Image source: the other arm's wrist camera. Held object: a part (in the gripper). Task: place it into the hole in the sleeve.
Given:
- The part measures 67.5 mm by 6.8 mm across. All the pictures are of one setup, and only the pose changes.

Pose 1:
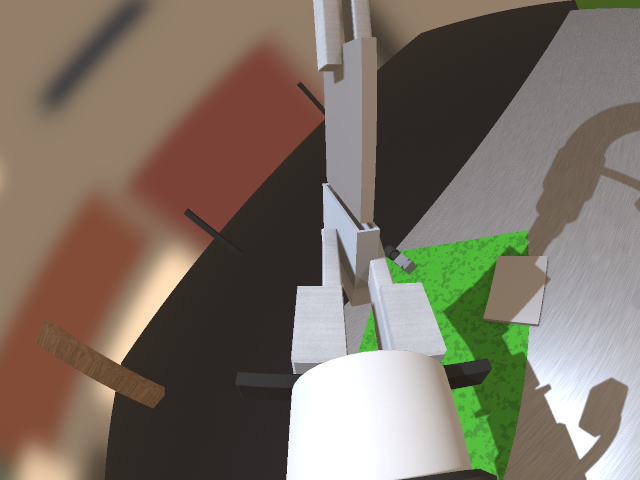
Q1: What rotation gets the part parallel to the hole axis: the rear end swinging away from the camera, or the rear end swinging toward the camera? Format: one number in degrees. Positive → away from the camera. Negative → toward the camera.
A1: 0
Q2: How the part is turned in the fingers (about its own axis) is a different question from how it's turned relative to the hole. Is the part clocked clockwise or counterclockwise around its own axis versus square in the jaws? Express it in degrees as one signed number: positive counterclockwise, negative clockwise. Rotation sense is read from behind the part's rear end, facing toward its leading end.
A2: 0
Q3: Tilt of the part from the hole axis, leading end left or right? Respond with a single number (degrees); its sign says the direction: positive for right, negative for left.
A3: 0
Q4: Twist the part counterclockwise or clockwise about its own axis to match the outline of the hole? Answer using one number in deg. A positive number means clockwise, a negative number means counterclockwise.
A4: 0
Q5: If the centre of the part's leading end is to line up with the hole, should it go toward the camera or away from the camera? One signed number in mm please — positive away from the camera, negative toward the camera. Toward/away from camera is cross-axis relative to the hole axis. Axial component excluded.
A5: 0.0
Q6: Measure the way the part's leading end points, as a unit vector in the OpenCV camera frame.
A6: [0.03, 0.86, 0.50]
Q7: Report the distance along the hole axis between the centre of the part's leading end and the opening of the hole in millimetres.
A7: 2.8 mm

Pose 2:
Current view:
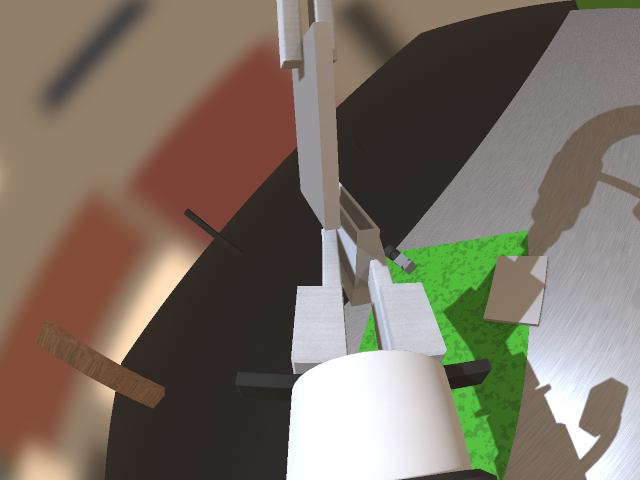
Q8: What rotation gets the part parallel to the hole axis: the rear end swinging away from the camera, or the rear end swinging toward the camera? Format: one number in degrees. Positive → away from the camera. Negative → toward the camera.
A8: -6
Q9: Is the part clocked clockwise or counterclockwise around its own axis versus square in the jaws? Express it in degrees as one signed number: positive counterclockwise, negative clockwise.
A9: 0
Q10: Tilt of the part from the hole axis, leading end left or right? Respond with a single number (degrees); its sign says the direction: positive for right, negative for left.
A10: 2
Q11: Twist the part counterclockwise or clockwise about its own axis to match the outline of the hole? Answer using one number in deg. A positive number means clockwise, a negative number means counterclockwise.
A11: 0
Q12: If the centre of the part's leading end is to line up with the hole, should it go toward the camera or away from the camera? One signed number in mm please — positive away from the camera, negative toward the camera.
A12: 16.5
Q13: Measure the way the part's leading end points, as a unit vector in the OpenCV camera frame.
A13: [0.06, 0.90, 0.42]
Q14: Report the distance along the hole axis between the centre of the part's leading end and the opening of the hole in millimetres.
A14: 5.0 mm

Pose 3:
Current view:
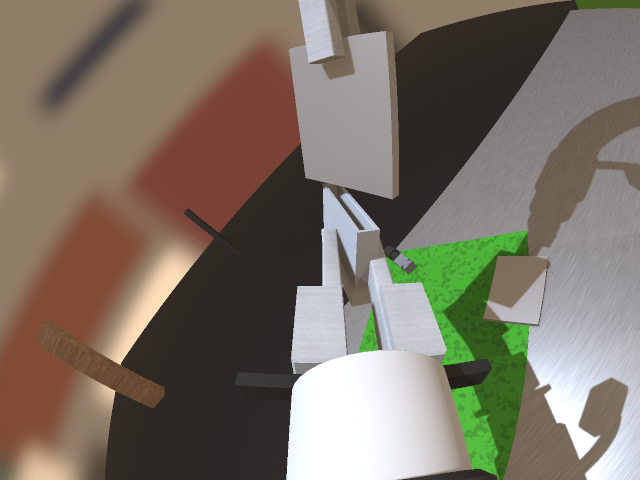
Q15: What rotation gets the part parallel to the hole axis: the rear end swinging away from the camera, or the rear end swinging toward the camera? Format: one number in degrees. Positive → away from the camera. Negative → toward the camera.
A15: 1
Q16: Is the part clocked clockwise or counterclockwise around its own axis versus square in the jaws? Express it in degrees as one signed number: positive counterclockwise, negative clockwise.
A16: 0
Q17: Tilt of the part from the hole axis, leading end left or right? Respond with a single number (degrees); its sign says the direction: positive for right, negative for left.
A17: 4
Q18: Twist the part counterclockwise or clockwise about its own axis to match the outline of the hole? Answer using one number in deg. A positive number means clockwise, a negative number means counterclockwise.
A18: 33
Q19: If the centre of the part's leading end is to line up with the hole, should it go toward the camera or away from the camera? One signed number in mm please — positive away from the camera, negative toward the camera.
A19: -8.3
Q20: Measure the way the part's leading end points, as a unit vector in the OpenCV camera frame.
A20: [0.10, 0.85, 0.52]
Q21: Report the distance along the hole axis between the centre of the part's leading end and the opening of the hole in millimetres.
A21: 7.7 mm

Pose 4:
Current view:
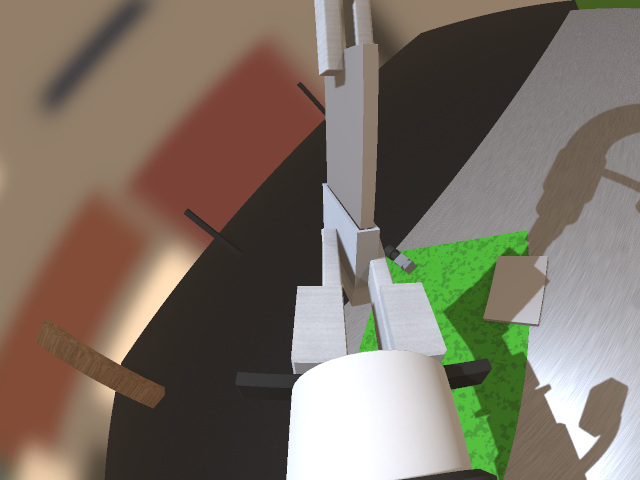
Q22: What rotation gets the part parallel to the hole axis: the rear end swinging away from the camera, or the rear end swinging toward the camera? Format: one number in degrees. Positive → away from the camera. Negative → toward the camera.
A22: 0
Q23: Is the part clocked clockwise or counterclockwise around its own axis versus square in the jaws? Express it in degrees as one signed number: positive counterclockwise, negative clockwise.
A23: 0
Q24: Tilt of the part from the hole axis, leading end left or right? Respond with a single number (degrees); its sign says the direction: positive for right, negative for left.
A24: 0
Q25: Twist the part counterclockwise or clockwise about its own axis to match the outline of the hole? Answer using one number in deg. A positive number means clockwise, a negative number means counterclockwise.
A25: 0
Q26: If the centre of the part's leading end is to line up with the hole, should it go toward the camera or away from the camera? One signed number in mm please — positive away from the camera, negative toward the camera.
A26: 0.0
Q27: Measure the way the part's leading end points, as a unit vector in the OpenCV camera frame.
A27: [0.03, 0.86, 0.51]
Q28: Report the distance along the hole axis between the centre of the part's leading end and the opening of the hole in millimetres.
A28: 0.2 mm

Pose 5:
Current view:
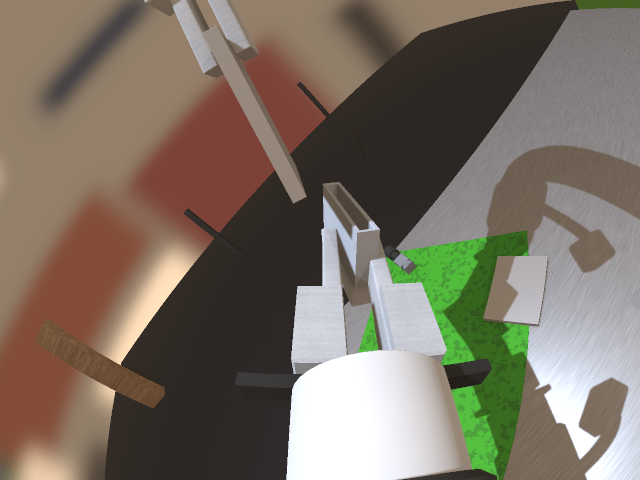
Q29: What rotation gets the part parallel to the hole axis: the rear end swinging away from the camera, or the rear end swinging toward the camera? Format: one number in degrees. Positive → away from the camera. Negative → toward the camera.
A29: -1
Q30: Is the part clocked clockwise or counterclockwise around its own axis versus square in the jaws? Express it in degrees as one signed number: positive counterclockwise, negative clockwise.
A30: 7
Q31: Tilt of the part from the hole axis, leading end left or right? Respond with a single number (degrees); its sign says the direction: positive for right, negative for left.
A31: 23
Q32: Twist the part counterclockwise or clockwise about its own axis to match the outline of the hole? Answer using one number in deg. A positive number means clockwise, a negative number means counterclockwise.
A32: -3
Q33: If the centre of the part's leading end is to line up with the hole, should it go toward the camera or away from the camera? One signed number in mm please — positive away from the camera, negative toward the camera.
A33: 4.2
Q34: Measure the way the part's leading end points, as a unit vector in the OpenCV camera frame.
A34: [0.42, 0.79, 0.45]
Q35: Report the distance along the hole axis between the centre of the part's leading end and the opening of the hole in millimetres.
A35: 15.4 mm

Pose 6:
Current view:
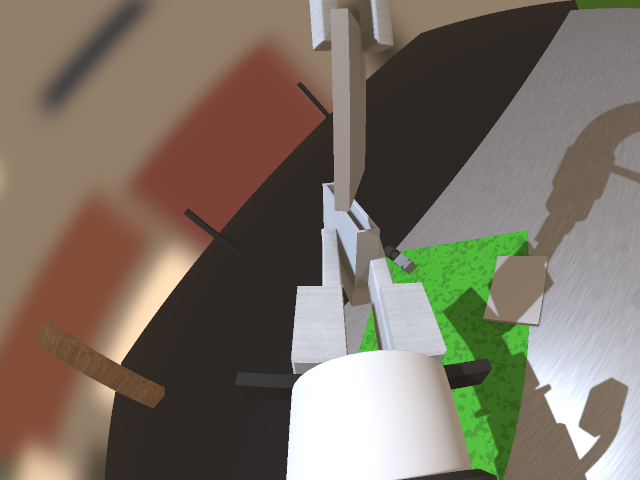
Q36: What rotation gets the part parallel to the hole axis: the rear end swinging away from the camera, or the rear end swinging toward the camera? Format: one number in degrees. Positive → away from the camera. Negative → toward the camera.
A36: 0
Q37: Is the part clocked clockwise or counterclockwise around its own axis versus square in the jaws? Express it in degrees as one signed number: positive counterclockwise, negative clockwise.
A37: -30
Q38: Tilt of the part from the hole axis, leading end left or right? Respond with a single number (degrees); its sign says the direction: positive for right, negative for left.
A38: 0
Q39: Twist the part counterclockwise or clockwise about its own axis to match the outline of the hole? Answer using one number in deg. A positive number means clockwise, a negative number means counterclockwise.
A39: -27
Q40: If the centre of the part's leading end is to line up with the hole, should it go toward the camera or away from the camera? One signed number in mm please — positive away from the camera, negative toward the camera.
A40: 7.8
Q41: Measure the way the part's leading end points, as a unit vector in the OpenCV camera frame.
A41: [0.03, 0.86, 0.51]
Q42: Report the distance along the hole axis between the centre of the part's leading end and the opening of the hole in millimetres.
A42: 13.4 mm

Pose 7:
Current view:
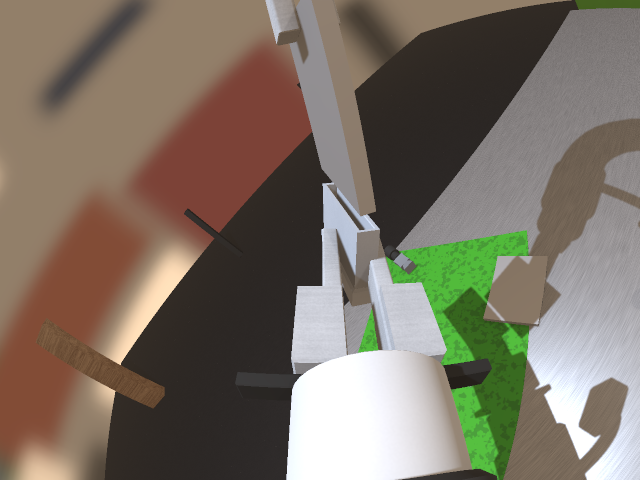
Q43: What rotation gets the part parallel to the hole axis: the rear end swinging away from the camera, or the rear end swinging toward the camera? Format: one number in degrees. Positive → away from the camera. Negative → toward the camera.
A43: 4
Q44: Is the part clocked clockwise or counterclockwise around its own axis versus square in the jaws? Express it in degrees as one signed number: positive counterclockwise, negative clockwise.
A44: 0
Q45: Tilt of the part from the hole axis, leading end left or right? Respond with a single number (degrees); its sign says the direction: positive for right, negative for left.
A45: 11
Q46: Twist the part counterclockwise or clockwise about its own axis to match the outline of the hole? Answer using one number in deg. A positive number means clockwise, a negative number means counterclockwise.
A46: 0
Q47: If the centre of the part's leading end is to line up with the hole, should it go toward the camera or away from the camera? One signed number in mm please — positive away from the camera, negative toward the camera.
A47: 23.0
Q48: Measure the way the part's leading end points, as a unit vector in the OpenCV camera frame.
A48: [0.23, 0.81, 0.53]
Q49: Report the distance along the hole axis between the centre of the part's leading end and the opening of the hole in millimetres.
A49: 18.9 mm

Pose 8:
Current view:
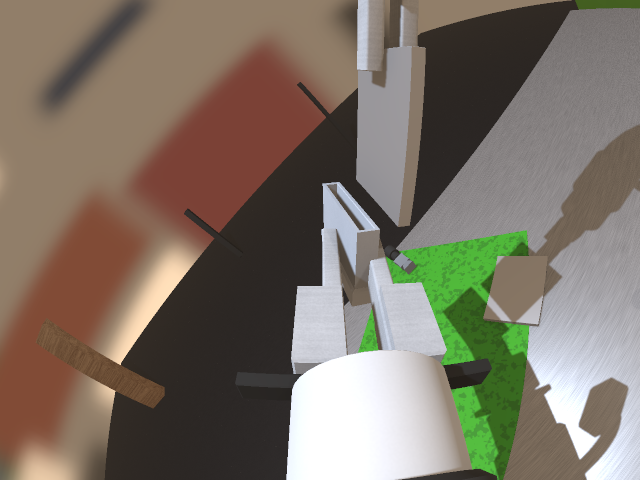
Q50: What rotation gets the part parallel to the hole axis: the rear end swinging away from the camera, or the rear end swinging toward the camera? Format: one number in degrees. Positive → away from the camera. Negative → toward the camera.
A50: 2
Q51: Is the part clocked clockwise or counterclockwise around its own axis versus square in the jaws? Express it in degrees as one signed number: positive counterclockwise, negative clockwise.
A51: 5
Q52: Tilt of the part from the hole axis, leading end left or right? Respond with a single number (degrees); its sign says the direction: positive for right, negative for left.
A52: -1
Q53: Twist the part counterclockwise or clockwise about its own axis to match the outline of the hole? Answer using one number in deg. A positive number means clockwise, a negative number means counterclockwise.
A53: -1
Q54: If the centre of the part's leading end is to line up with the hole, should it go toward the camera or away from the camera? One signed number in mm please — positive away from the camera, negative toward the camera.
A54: -4.0
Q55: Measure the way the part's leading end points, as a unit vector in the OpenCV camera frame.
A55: [0.02, 0.84, 0.54]
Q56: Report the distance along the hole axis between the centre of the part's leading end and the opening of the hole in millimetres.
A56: 1.4 mm
